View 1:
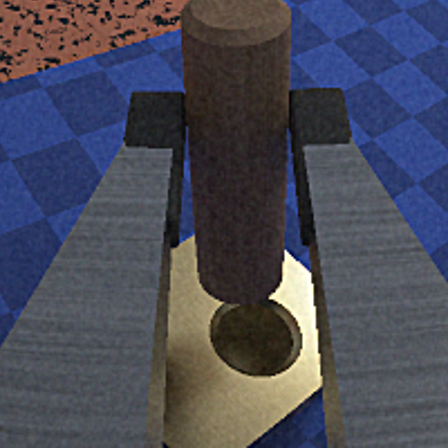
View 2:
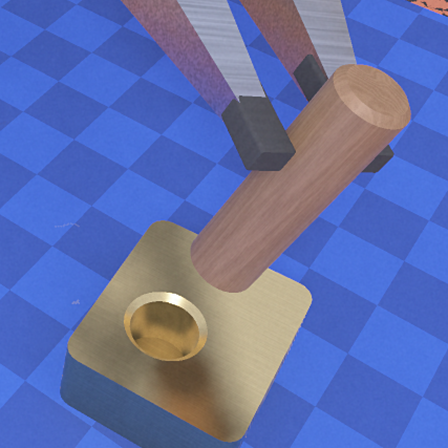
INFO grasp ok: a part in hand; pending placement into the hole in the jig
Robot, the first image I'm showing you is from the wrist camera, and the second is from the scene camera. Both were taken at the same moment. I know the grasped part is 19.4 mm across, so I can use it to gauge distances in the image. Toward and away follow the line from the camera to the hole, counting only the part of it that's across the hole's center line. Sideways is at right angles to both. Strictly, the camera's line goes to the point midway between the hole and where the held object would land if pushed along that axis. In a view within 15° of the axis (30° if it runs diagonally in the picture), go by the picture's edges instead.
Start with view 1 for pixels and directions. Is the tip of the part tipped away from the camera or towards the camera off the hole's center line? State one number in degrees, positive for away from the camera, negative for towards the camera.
-2

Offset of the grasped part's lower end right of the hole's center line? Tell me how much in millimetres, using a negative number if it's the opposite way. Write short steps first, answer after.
Tip at [240, 277], hole at [256, 334]
Gap along the axis ≈ 26.5 mm
Pushed straight in, it lands at [216, 326]
Its miss has a component of 39.1 px left
Scale that way ≈ 3.91 px/mm
Offset = 39.1 / 3.91 = 10.0 mm
Answer: -10.0

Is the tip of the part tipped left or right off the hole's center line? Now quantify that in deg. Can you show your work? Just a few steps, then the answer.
Tip at [240, 277]
50 mm back along its center line: [237, 110]
If it were straight, that would be at [304, 141]
The difference has a component of 75.3 px left
At about 5.39 px/mm, that's 75.3 / 5.39 = 14.0 mm
Its rear end leans asin(14.0 / 50) = 16° that way, so its tip points right
Answer: right, 16°

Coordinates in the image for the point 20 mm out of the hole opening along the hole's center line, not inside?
[277, 299]

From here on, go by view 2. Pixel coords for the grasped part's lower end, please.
[218, 266]

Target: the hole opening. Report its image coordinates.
[165, 325]

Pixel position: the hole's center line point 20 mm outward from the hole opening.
[177, 283]

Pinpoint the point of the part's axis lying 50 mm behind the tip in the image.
[319, 154]

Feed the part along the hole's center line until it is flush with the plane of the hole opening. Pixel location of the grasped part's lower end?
[200, 322]
